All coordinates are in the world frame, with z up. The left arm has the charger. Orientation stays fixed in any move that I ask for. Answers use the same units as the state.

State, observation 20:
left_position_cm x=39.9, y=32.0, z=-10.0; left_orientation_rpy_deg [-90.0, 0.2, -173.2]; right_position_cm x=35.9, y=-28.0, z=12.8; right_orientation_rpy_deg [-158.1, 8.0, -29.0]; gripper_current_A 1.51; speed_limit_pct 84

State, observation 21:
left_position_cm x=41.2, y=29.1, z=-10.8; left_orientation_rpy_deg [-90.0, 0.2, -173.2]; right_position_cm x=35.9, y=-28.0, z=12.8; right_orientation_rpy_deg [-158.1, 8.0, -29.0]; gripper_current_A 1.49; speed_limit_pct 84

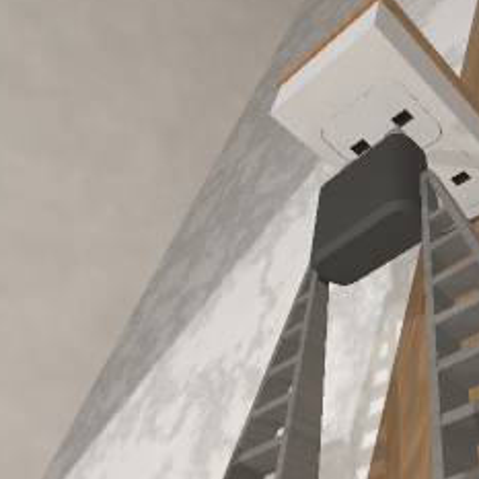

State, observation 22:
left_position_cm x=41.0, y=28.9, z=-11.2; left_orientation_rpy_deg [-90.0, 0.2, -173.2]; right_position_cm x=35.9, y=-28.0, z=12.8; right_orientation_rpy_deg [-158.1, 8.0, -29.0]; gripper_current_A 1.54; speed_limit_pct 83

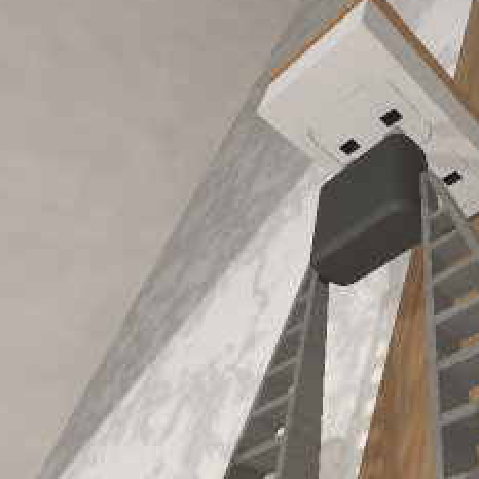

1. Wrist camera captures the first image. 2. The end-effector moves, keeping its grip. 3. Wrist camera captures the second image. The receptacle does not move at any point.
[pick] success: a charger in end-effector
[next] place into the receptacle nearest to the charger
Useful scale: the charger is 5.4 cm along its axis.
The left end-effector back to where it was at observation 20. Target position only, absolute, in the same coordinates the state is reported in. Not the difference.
x=39.9, y=32.0, z=-10.0
